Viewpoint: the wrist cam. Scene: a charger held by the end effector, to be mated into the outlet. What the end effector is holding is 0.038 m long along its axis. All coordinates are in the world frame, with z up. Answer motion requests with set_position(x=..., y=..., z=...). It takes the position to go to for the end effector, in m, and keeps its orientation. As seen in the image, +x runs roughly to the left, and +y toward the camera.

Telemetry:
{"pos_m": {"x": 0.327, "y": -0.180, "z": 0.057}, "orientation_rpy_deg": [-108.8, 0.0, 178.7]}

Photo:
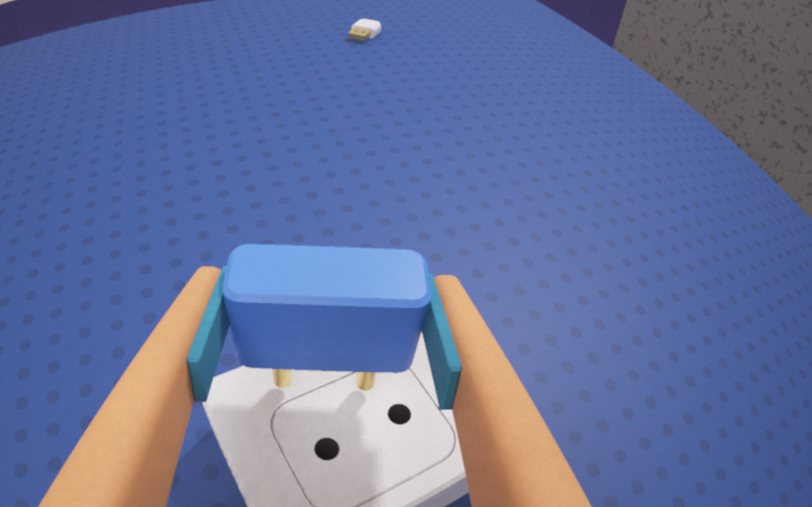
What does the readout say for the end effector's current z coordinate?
0.057 m

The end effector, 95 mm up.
set_position(x=0.327, y=-0.180, z=0.152)

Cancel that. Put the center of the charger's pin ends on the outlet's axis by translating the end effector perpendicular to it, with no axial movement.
set_position(x=0.318, y=-0.169, z=0.057)

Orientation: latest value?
[-108.8, 0.0, 178.7]
